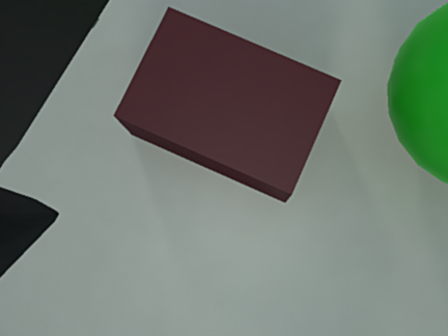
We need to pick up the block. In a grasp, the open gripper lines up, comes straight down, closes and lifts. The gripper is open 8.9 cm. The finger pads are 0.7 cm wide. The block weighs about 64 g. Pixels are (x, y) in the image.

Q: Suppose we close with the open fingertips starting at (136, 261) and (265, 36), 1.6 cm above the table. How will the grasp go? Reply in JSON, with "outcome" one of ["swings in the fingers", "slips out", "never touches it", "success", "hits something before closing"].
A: {"outcome": "success"}
